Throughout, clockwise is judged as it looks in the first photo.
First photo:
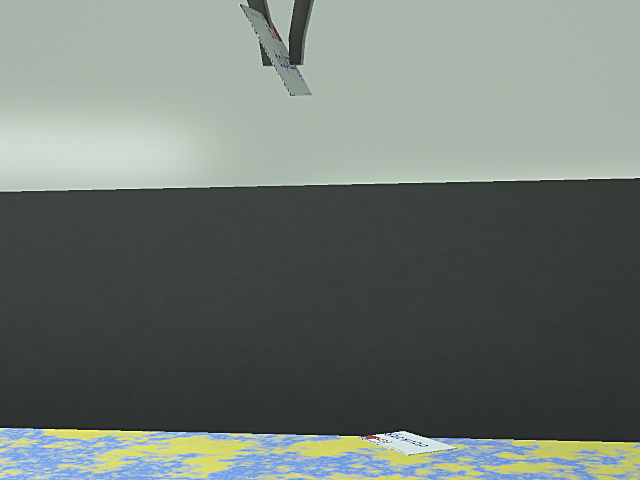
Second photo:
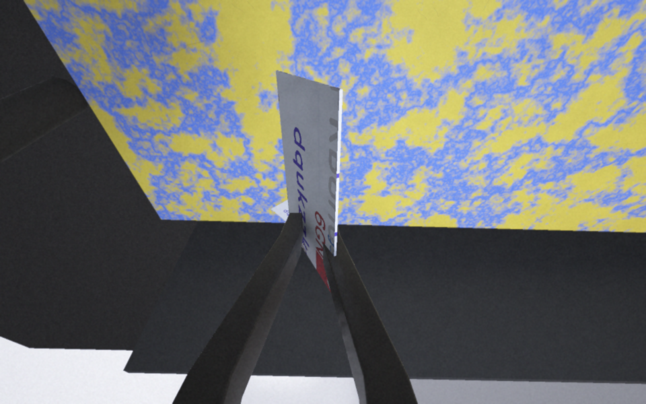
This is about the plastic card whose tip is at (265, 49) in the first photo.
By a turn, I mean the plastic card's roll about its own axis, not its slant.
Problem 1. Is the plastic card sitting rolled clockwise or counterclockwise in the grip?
Counterclockwise
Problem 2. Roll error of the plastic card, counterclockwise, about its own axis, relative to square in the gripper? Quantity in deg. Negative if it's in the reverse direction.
28
